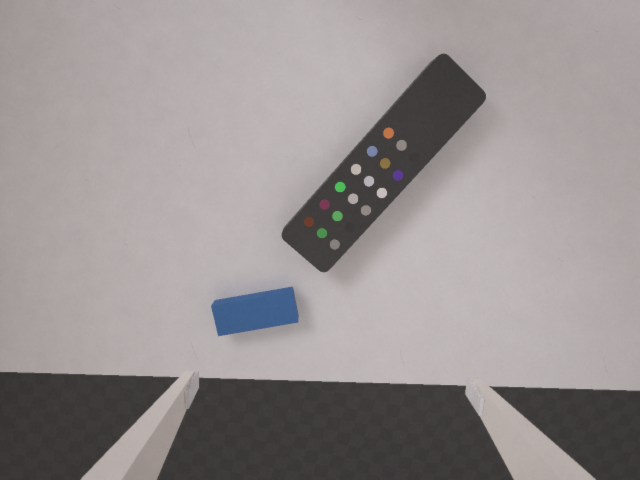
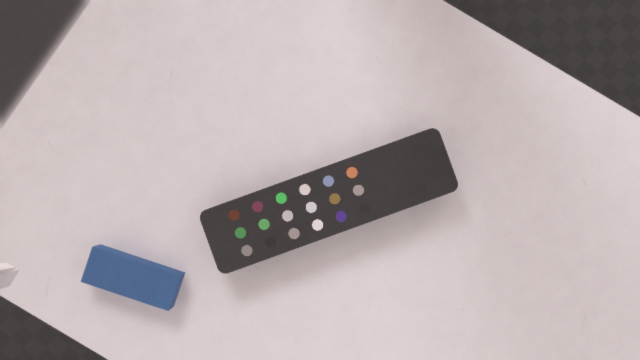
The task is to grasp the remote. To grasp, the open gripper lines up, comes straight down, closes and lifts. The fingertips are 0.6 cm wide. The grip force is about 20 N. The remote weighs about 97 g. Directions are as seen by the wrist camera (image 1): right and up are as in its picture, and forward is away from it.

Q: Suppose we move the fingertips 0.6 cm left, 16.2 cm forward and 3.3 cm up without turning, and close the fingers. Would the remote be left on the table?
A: Yes
